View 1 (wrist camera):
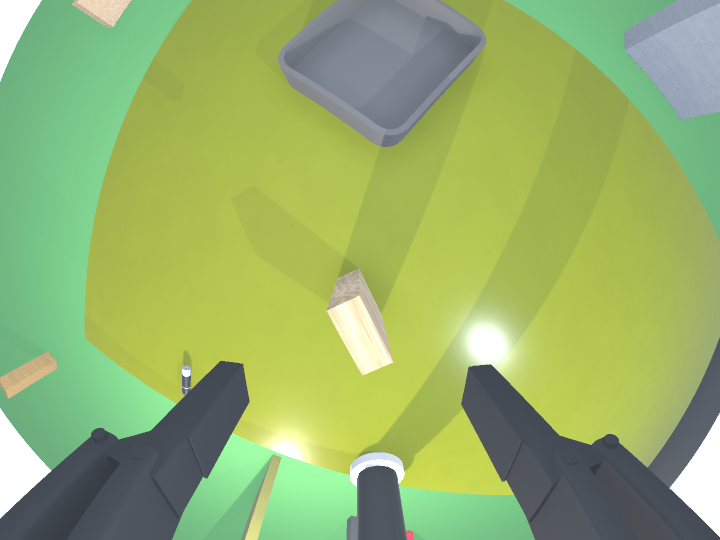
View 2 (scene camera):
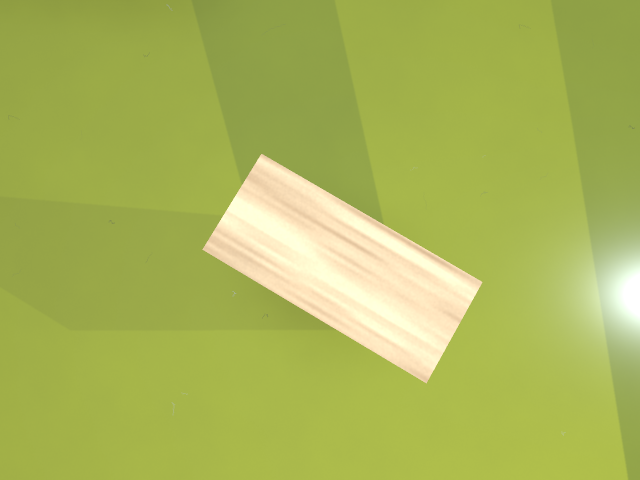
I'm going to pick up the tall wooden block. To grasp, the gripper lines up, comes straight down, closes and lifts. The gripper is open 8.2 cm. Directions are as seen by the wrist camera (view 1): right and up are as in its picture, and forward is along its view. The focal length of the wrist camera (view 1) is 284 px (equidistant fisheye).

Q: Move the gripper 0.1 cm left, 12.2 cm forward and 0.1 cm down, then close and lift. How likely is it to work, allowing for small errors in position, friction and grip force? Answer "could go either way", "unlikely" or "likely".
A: could go either way

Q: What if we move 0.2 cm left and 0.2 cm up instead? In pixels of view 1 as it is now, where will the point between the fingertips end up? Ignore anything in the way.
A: (349, 385)

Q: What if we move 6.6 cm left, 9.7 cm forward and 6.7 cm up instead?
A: (263, 235)
